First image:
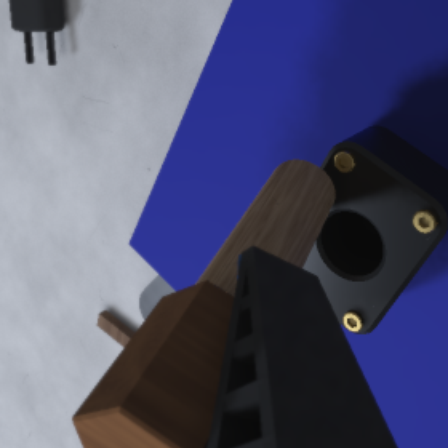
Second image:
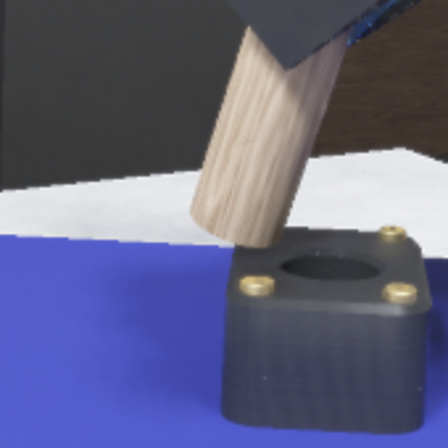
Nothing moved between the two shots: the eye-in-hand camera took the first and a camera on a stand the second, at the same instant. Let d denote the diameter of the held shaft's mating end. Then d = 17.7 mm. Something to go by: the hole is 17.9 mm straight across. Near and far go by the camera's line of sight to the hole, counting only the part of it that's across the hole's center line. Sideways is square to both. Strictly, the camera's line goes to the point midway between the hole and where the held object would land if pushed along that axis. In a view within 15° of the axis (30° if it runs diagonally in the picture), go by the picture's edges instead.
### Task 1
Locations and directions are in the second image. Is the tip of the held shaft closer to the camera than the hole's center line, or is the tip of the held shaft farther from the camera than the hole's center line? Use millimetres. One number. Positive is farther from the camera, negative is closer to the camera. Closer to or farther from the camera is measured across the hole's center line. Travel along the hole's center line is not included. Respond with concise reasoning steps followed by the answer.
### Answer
The second image: tip at [235, 222], hole at [330, 264]
The first image: tip at [302, 188], hole at [349, 245]
Let g be the gap along the axis, d the offset away from the second image's camera, and s the offset to the right in the second image
s ≈ -17.3 mm
In the second image it looks 6.5 mm out along the axis: 0.96 g + 0.29 d + 0.01 s = 6.5
In the first image it looks -1.0 mm out along the axis: 0.55 g - 0.82 d - 0.16 s = -1.0
Solving: g = 4.6 mm, d = 7.7 mm
Final answer: 7.7
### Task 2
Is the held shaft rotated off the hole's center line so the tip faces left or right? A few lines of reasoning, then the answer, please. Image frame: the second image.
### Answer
Tip at [235, 222]
20 mm back along its center line: [268, 124]
If it were straight, that would be at [240, 114]
The difference has a component of 28.1 px right
At about 5.57 px/mm, that's 28.1 / 5.57 = 5.0 mm
Its tail end leans asin(5.0 / 20) = 14° that way, so its tip points left
Final answer: left
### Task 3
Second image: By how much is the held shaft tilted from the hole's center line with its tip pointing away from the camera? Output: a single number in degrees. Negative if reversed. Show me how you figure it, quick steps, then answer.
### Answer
If it were straight, the held shaft would be seen about 75° from end-on
It's seen about 66° from end-on
Its tail end leans 75 - 66 = 9° closer to the camera, so its tip points farther from the camera
Final answer: 9
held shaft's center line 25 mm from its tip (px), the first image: [267, 250]
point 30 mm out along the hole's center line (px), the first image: [294, 298]
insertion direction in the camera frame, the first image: [0.52, -0.15, 0.84]
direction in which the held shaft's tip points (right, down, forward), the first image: [0.37, -0.41, 0.84]
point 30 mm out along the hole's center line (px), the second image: [339, 98]
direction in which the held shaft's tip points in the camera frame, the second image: [-0.30, 0.91, 0.29]
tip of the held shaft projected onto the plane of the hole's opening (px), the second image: [234, 247]
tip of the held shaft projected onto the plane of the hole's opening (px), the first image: [310, 183]
